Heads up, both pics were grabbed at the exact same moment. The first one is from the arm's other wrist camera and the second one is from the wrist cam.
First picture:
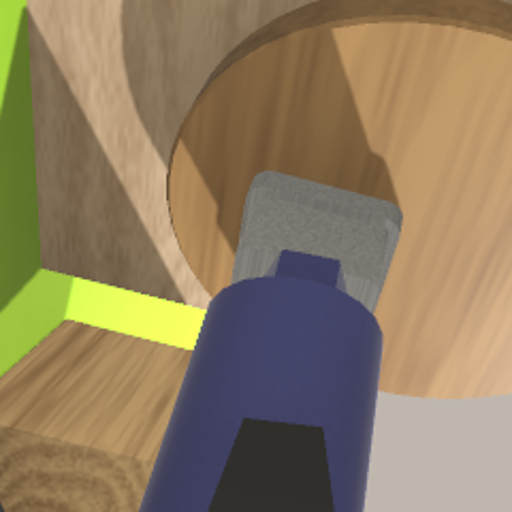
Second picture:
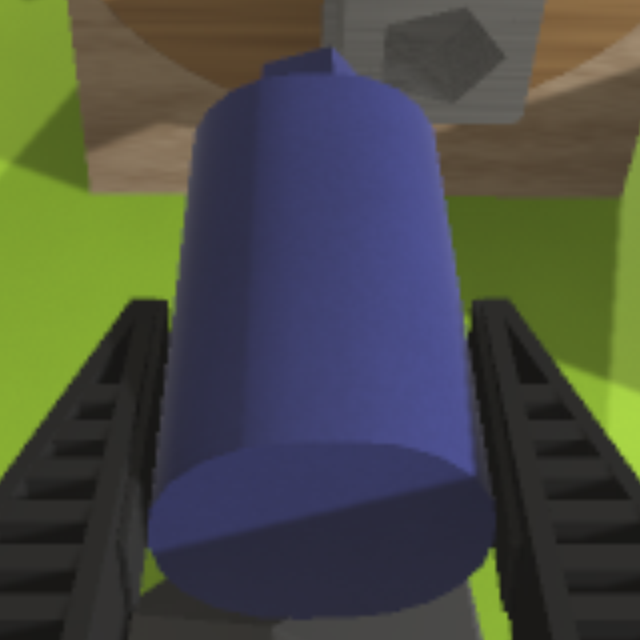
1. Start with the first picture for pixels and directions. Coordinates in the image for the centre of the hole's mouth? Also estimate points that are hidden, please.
(297, 312)

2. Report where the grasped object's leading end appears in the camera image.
(306, 279)

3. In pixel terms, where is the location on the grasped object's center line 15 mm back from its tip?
(288, 359)

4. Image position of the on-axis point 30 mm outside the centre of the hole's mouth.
(250, 470)

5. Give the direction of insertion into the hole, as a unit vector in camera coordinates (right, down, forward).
[0.12, -0.60, 0.79]

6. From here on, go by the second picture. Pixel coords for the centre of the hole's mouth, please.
(438, 56)

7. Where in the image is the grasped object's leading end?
(312, 89)

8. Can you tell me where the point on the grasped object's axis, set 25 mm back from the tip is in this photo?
(316, 248)

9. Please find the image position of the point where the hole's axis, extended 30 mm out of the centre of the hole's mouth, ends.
(469, 245)

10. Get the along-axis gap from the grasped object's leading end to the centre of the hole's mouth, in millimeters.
6.8

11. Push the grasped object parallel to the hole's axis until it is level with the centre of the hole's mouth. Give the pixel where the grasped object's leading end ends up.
(312, 52)

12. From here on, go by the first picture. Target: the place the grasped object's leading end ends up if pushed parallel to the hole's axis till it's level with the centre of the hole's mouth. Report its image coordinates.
(315, 249)

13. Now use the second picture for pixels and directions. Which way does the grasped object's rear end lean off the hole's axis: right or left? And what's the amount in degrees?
0°

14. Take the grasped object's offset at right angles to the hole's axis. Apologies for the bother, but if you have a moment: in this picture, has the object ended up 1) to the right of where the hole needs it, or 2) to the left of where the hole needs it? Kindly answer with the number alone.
2

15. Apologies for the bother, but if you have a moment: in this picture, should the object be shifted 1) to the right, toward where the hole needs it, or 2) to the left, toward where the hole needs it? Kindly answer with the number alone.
1

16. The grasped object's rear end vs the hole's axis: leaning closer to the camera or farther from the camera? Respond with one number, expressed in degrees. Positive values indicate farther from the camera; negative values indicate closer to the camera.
-3

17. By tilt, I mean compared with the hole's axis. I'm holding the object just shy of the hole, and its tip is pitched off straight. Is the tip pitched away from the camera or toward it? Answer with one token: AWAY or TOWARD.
AWAY

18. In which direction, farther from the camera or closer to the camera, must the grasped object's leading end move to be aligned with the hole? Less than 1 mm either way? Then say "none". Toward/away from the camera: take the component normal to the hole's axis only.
farther

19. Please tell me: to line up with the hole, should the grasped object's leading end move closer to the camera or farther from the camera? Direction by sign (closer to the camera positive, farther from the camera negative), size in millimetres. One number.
-2.7
